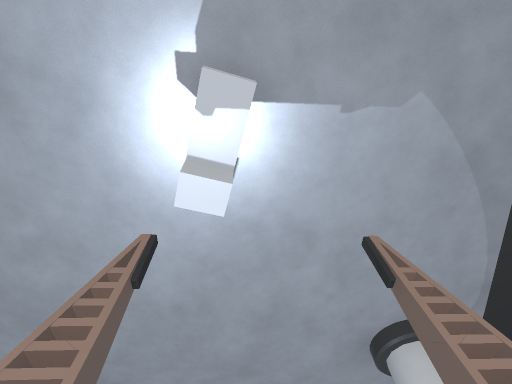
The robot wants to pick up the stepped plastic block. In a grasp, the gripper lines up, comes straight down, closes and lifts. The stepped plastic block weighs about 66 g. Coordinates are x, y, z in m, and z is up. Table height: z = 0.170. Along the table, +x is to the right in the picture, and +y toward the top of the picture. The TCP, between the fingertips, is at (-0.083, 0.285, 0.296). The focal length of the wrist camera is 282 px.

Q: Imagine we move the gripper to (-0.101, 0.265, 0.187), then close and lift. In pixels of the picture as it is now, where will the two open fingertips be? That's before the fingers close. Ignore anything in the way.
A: (174, 174) and (282, 177)

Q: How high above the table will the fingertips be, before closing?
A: 0.017 m

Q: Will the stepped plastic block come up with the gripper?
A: Yes.
